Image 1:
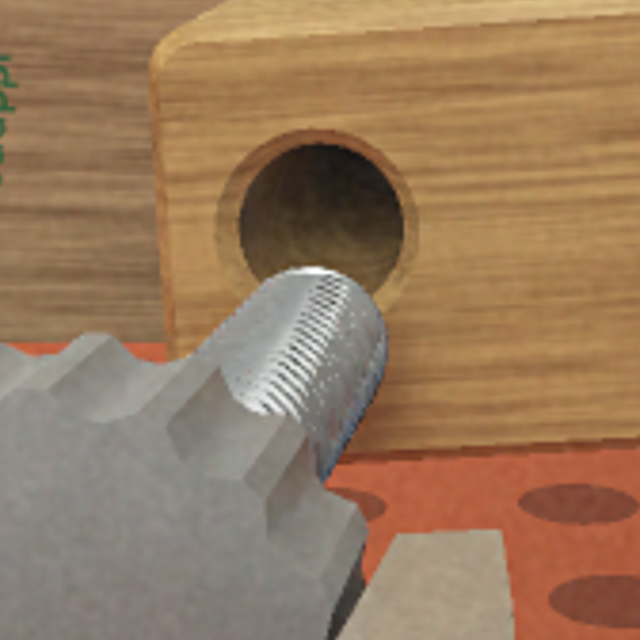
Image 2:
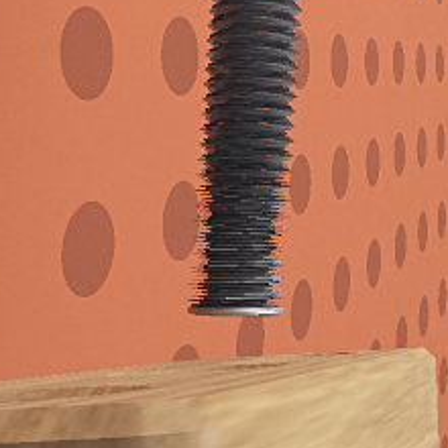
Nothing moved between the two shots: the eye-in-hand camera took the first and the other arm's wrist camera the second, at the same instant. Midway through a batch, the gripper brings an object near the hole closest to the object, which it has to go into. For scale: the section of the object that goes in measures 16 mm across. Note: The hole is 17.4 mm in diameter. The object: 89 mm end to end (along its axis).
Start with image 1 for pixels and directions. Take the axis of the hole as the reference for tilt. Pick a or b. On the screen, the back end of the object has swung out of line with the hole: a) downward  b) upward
b

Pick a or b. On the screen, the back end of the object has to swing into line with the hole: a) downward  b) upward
a

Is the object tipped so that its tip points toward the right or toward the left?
Its tip points toward the left.

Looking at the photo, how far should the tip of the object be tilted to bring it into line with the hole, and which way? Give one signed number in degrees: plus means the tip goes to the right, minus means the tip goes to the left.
3°

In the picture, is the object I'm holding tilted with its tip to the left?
Yes

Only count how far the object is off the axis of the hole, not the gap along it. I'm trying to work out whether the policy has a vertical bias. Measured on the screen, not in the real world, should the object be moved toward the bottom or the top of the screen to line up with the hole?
Top

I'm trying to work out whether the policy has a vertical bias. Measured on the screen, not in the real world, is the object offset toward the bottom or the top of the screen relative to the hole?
Bottom

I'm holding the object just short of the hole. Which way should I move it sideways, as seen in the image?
Left.

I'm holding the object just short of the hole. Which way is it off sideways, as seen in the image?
Right.
